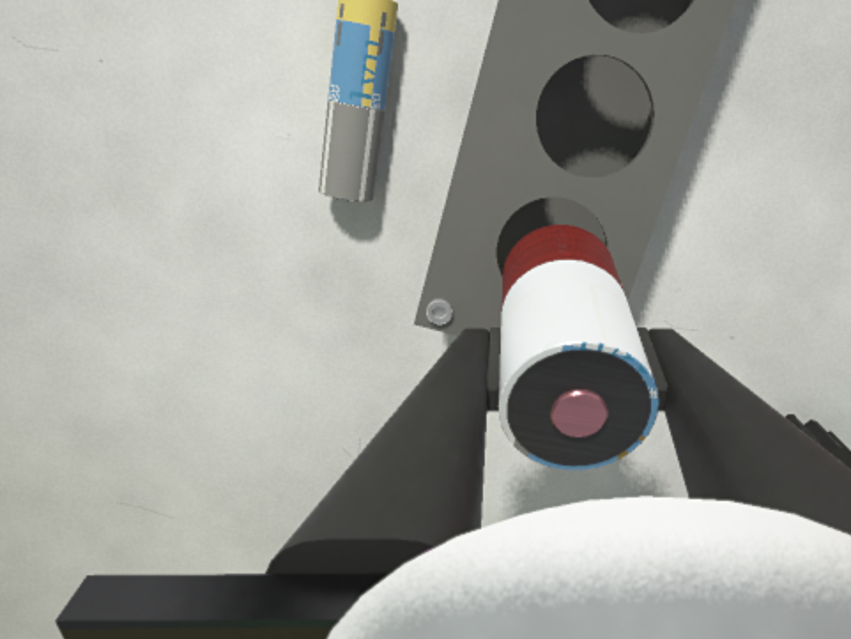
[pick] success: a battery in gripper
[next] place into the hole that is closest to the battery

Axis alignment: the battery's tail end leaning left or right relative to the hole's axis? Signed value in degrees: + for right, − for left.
-1.2

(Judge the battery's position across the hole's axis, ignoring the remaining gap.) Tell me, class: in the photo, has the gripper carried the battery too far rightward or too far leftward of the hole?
It has carried it too far rightward.

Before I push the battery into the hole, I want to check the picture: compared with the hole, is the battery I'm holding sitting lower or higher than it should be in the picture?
lower

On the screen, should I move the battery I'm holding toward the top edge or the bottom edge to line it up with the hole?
top

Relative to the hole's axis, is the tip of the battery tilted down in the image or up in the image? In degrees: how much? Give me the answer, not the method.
11.0° up

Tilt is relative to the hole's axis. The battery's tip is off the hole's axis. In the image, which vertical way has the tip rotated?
Up
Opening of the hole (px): (552, 253)
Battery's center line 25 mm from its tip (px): (567, 331)
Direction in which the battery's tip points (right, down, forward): [-0.01, -0.47, 0.88]
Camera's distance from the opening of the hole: 15.5 cm
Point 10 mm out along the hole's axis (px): (555, 262)

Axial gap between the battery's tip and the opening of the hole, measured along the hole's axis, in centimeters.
Hard to tell from nearly end-on: probably 0.20 to 1.80 cm. A side view would settle it.
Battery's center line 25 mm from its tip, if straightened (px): (570, 309)
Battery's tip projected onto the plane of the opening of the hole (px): (555, 265)
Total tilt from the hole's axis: 11.0°
